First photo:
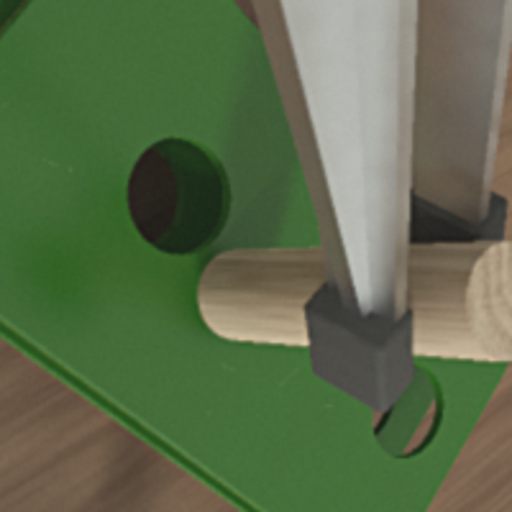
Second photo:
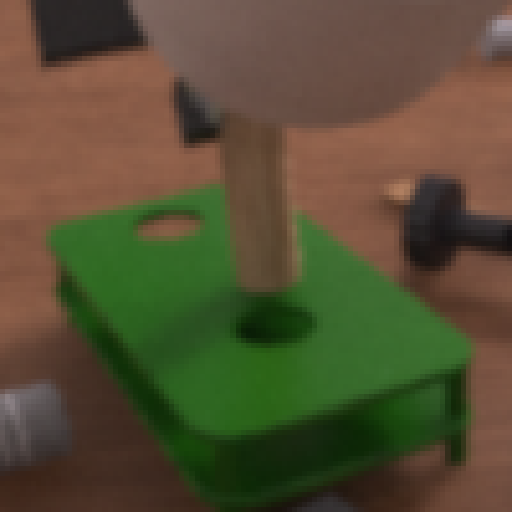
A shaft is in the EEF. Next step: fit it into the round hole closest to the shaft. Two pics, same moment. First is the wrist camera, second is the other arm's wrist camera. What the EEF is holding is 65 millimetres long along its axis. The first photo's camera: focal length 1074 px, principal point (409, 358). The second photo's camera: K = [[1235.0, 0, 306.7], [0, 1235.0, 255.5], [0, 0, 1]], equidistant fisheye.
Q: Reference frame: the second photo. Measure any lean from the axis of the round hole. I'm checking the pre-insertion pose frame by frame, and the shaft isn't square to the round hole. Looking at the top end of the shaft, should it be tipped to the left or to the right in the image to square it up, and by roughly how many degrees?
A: To the right, about 2°
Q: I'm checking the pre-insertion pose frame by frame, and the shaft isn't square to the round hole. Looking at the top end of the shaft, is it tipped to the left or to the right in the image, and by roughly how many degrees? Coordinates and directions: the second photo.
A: To the left, about 2°
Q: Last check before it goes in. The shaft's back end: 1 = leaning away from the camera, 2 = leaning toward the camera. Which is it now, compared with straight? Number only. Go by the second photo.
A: 2
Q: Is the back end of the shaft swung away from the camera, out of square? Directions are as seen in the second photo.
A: No
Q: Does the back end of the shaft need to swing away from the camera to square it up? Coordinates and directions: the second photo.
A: Yes
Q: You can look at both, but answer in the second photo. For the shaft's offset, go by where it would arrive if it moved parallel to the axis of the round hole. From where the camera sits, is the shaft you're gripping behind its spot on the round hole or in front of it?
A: Behind
